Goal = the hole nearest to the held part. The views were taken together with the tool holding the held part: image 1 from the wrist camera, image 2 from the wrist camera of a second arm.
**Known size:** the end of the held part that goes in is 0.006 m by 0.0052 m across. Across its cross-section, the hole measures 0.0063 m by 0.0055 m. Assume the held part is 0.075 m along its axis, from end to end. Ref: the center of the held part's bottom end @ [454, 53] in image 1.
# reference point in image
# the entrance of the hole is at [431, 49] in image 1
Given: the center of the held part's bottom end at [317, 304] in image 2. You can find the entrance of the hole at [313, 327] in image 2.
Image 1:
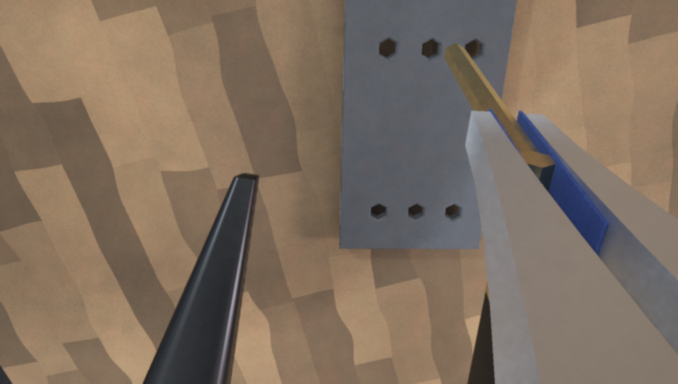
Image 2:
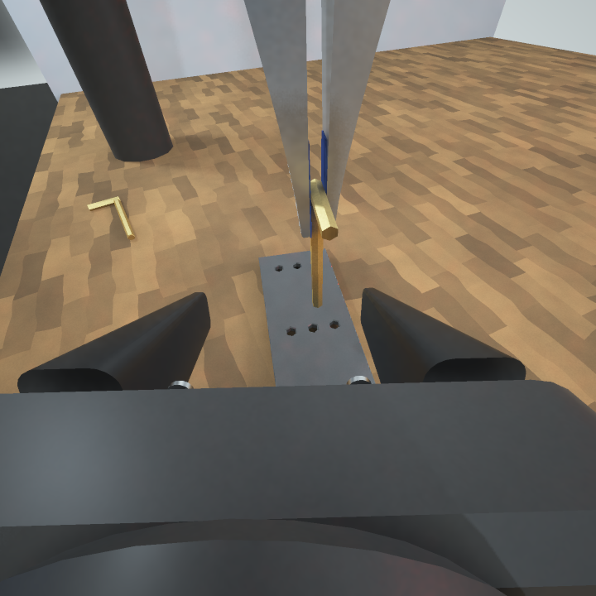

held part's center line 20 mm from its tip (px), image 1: [468, 75]
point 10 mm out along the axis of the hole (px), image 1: [437, 56]
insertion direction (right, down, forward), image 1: [-0.03, -0.43, 0.90]
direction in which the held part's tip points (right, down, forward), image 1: [0.01, -0.49, 0.87]
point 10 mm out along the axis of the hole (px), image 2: [313, 317]
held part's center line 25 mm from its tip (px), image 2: [316, 274]
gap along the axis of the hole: 18 mm
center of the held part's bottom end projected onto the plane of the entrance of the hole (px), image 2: [316, 323]
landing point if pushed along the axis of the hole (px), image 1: [441, 40]
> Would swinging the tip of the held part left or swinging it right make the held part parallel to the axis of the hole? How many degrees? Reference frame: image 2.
1.1 deg left
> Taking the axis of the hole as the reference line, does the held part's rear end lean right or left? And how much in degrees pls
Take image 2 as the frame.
1.1 deg left
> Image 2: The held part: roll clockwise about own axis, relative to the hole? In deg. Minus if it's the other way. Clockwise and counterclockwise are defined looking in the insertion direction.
1.8
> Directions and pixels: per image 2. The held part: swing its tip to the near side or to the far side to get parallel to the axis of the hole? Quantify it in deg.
4.2 deg to the near side
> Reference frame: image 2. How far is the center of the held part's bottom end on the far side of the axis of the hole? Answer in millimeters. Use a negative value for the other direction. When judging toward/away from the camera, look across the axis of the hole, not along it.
3
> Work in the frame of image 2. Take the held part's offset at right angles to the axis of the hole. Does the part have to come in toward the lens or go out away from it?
in
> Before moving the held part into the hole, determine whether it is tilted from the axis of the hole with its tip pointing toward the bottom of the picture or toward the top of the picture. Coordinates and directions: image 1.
up
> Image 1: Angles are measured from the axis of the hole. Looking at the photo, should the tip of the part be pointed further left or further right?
It should be pointed further left.
